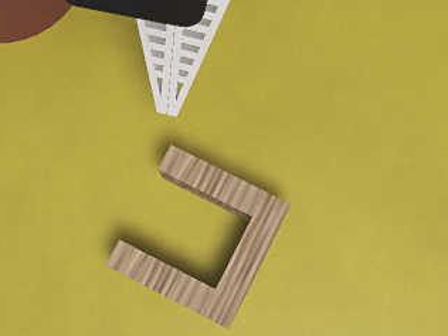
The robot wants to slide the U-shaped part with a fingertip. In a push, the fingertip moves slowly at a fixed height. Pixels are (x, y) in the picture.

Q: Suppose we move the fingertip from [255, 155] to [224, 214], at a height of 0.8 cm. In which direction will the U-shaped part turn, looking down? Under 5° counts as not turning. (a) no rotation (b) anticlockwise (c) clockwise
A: a
